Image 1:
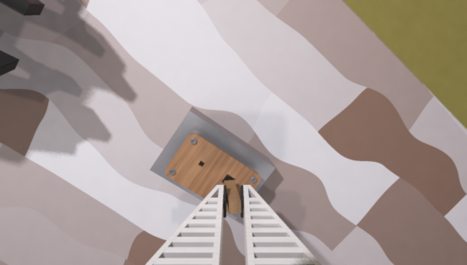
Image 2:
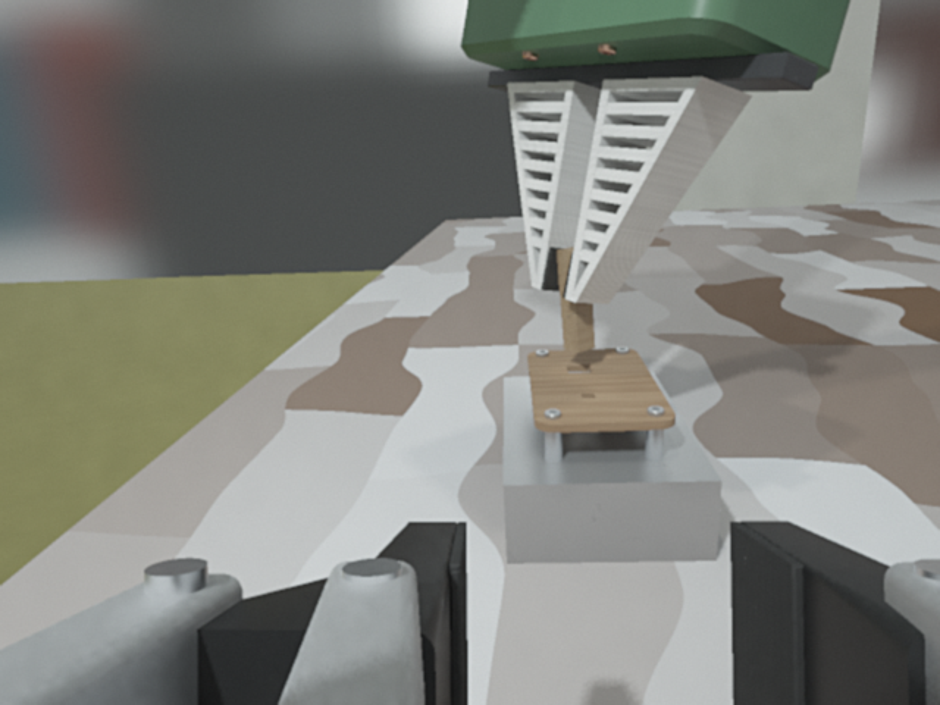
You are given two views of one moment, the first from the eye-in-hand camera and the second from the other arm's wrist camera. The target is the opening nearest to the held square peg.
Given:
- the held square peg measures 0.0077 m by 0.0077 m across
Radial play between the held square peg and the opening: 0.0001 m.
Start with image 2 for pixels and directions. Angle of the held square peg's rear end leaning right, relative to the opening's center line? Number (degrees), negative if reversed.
-3

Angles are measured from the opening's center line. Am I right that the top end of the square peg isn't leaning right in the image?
Yes

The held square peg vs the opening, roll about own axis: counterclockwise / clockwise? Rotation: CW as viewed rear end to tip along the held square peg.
counterclockwise
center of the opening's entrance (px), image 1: [228, 180]
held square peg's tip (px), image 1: [229, 185]
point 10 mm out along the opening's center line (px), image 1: [229, 186]
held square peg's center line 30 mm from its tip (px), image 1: [234, 204]
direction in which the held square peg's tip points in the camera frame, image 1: [-0.13, -0.21, 0.97]
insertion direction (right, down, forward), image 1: [-0.07, -0.23, 0.97]
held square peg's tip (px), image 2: [579, 348]
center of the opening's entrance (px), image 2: [579, 368]
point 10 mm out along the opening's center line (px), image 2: [579, 341]
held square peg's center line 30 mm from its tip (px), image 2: [574, 261]
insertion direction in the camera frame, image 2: [0.06, 0.95, 0.30]
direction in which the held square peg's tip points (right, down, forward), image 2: [0.10, 0.96, 0.27]
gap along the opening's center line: 7.4 mm
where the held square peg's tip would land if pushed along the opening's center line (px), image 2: [579, 368]
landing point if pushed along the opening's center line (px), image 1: [228, 180]
